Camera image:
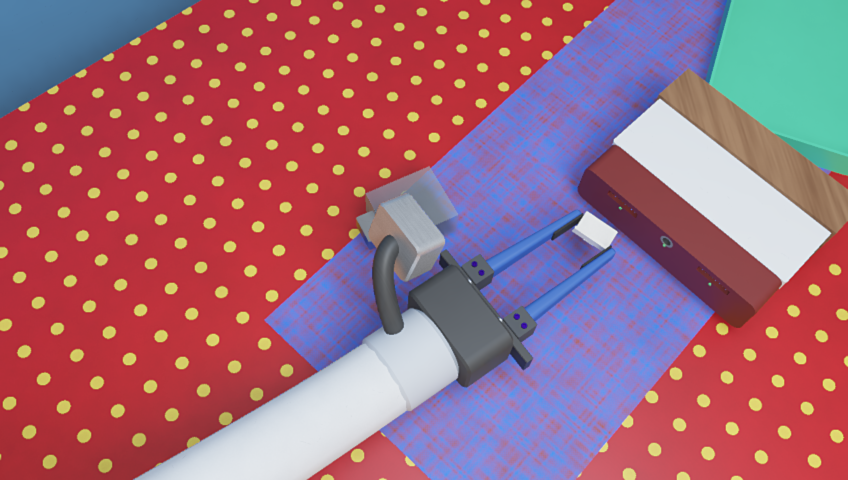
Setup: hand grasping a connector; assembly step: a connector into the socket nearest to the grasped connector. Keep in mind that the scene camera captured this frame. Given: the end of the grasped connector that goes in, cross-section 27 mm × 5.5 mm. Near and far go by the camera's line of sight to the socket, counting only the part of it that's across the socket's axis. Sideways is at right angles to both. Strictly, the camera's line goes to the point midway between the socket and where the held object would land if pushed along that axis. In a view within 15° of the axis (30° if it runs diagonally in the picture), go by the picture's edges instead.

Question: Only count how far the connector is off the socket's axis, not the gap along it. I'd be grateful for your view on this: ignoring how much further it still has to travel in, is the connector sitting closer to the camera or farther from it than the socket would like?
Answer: farther

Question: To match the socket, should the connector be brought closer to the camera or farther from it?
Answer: Closer

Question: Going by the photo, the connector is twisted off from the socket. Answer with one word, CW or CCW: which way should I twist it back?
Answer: CCW

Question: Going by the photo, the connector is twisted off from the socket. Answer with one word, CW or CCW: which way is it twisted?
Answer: CW

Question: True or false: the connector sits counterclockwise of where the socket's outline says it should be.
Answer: False.

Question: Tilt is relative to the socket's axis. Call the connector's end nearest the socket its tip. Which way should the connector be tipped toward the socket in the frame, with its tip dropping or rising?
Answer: dropping

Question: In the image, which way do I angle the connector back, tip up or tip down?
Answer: Tip down

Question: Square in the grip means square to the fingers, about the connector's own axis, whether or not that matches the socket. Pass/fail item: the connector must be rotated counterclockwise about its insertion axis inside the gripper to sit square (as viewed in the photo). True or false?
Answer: True
